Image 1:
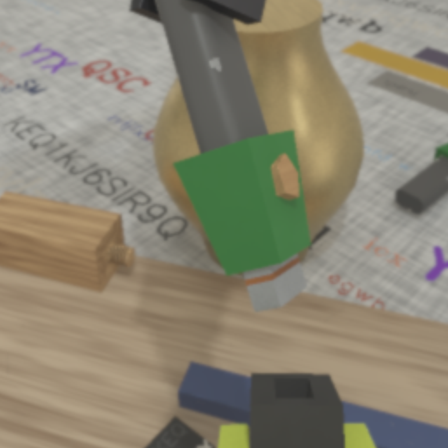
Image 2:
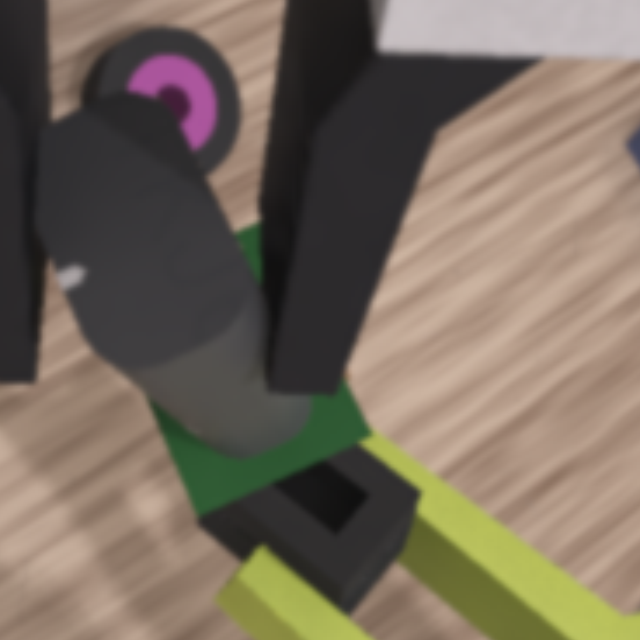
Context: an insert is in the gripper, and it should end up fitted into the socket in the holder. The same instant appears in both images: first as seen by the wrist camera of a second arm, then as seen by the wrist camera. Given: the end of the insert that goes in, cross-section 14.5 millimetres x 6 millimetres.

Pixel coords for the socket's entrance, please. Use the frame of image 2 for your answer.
(305, 477)

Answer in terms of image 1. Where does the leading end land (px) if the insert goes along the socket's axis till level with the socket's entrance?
(284, 382)

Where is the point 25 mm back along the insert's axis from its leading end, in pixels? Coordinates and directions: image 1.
(246, 182)

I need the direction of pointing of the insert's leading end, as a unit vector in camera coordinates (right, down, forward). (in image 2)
[0.21, 0.26, 0.94]

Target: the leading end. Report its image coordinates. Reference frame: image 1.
(282, 299)

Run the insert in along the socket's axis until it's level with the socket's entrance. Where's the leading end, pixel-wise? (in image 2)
(269, 464)

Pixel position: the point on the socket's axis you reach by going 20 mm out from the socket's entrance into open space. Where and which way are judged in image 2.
(311, 415)

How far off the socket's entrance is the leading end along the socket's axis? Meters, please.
0.0159 m

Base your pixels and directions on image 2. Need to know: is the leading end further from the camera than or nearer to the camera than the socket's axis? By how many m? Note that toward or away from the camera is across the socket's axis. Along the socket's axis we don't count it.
Further, 0.0014 m

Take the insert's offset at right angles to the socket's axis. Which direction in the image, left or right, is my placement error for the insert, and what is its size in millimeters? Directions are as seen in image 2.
Left, 4.7 mm

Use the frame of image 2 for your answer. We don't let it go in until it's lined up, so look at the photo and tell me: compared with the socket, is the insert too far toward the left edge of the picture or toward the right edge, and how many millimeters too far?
Toward the left edge, 4.7 mm

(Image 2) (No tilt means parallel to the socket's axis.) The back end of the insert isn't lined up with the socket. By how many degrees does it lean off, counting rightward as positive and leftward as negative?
-6°

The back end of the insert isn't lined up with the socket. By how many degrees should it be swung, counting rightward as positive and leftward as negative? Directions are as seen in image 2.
+6°

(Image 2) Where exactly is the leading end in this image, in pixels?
(271, 415)

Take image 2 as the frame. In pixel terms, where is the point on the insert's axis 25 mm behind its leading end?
(243, 378)

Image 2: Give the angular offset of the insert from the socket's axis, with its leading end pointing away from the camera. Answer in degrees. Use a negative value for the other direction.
15

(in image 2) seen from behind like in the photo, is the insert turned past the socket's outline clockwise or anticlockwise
clockwise

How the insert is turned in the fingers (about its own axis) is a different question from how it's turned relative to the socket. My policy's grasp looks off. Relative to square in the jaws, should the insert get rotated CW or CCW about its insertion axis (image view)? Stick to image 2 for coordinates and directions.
CW

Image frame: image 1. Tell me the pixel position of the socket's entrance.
(293, 387)

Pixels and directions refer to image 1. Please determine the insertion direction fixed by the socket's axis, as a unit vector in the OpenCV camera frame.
[0.01, 0.98, -0.22]

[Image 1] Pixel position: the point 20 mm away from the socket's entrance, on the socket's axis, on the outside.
(290, 280)
